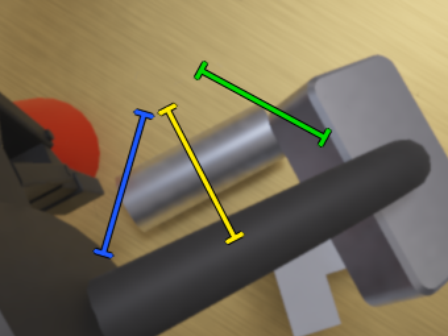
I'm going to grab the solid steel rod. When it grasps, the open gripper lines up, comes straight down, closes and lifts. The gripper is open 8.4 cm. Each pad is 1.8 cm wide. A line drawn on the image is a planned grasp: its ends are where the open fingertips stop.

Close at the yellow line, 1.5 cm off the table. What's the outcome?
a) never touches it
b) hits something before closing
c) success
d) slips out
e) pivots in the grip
c
